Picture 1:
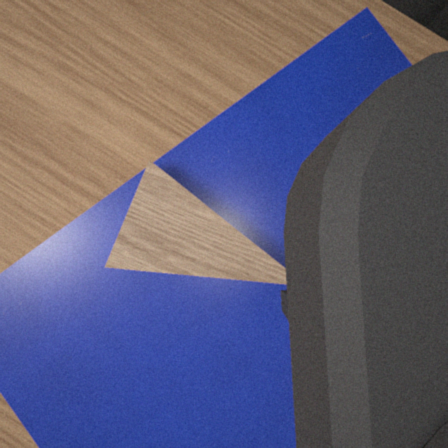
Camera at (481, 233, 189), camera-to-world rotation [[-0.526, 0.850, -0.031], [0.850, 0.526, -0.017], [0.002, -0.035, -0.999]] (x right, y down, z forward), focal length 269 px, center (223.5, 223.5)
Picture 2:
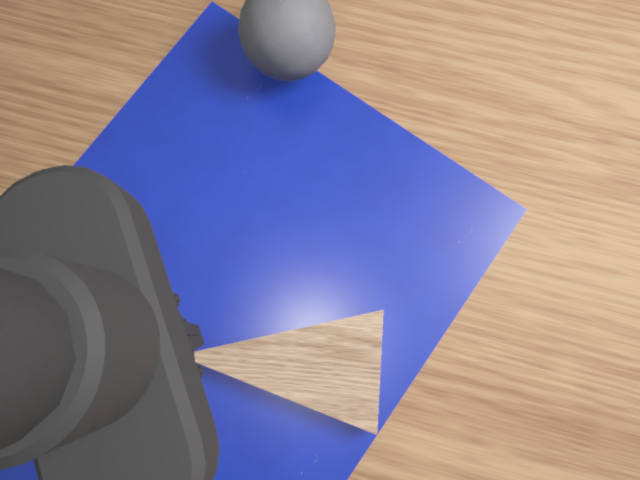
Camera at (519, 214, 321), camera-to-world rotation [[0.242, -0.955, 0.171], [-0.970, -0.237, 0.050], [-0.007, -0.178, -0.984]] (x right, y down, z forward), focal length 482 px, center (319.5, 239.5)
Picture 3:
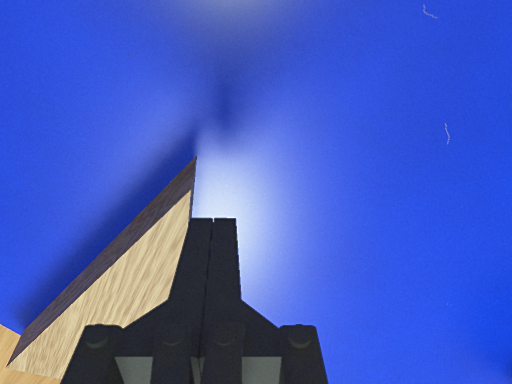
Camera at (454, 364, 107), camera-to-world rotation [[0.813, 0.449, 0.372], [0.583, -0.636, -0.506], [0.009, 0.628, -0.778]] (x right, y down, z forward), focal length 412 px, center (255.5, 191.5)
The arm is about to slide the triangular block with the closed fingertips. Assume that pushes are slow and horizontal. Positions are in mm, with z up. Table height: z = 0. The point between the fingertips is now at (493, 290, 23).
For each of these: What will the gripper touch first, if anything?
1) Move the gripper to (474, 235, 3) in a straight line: The triangular block
